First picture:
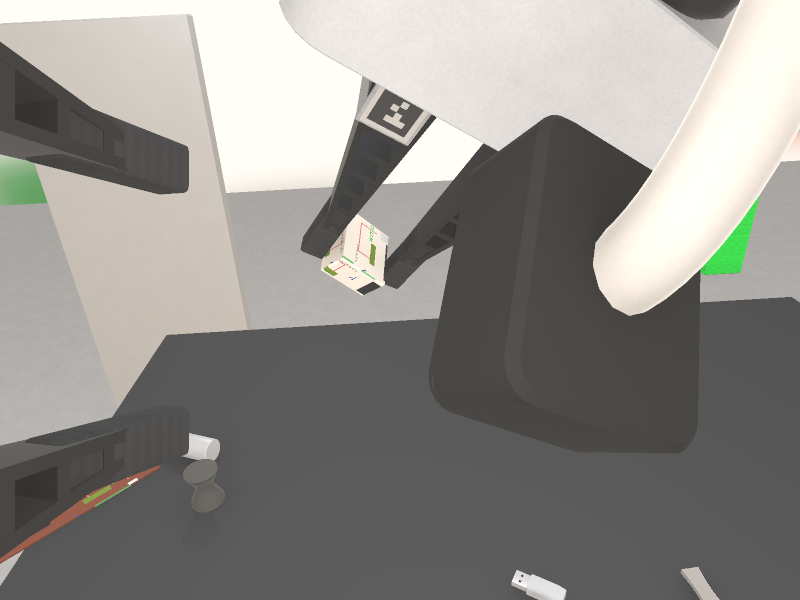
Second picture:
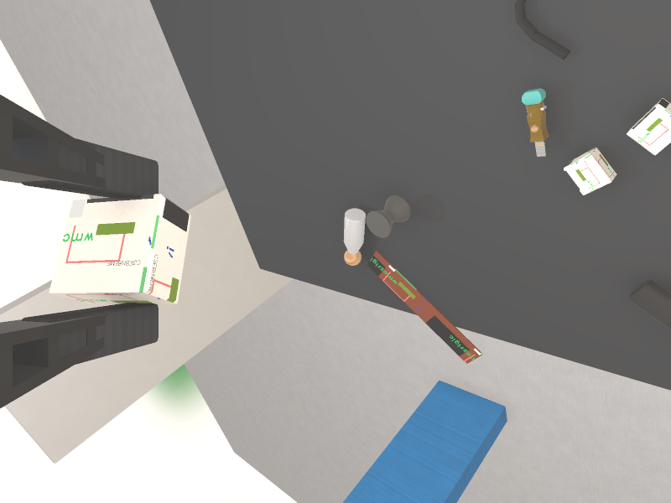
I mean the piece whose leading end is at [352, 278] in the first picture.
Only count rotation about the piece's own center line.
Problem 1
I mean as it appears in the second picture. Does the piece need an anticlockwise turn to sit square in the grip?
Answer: yes
